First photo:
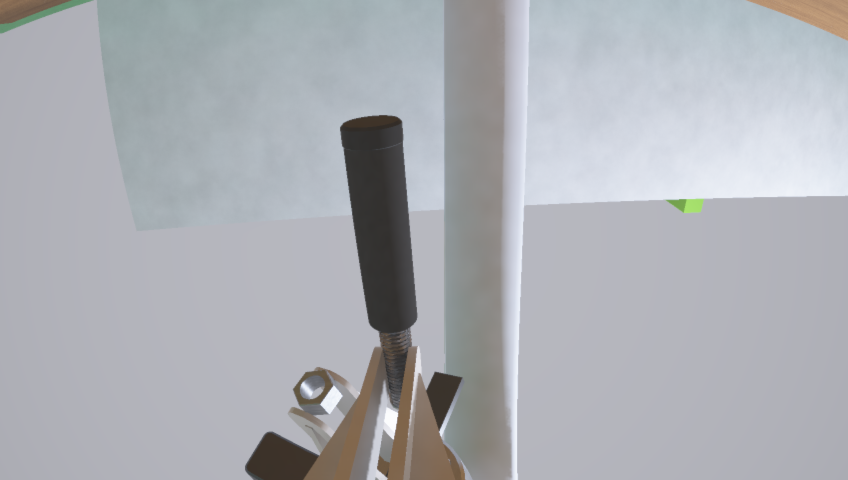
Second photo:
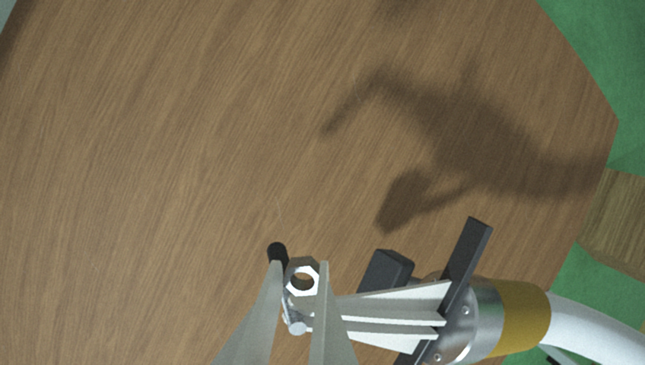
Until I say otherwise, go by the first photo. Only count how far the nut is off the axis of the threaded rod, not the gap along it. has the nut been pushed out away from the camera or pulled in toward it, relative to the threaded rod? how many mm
pushed out away from the camera, 17.4 mm
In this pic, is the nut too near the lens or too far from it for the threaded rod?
Too far
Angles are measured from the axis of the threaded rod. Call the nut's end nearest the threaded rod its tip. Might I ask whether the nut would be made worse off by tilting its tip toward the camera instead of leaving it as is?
Yes
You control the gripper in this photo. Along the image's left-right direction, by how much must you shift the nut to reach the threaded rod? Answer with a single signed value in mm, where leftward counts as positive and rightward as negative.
-25.5 mm
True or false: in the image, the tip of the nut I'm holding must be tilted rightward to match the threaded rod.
True
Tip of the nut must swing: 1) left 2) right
2
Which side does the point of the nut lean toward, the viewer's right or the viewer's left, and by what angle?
The viewer's left, 16°
